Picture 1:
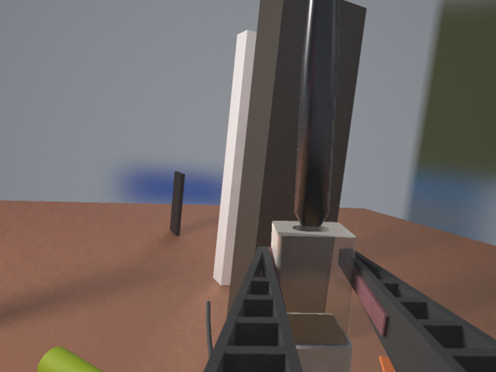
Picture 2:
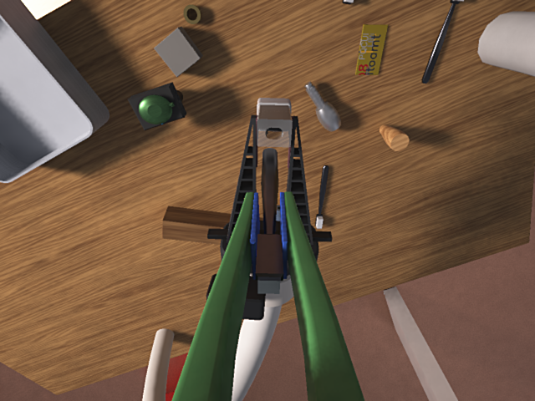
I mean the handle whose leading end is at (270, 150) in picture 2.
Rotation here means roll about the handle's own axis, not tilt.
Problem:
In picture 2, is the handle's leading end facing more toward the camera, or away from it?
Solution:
Away

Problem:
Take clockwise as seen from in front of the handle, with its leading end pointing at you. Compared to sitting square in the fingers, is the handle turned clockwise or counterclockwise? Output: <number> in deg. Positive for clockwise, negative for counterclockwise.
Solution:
-3
